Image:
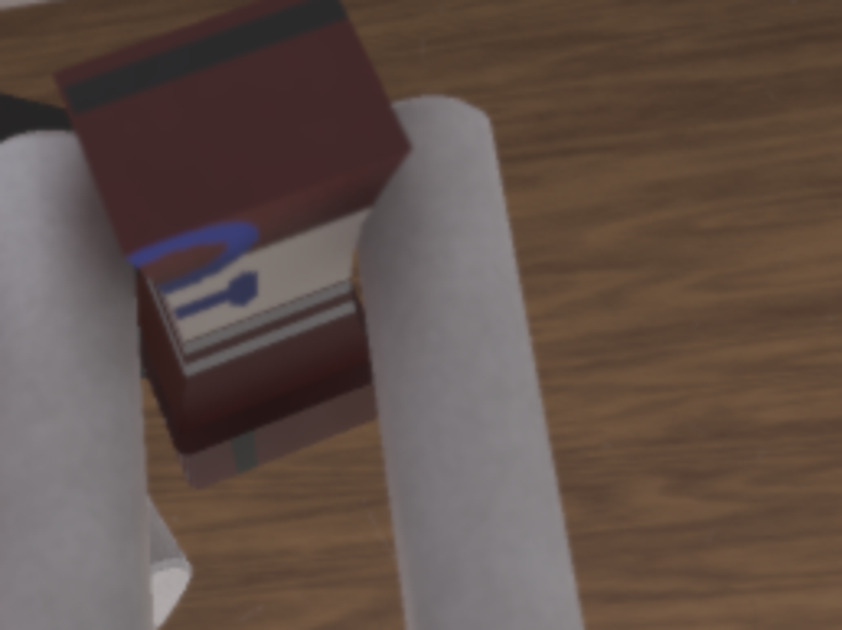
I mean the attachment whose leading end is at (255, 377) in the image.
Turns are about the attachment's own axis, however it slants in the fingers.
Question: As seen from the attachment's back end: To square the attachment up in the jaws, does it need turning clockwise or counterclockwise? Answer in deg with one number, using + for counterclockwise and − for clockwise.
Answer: -17
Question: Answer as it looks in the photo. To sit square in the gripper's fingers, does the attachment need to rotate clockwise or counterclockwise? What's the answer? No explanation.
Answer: clockwise
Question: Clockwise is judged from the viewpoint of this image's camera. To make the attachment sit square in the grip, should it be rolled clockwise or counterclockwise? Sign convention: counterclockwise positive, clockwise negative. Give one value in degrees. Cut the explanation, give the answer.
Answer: -17
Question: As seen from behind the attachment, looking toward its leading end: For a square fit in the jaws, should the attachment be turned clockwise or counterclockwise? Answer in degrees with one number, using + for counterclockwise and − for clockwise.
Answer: -17
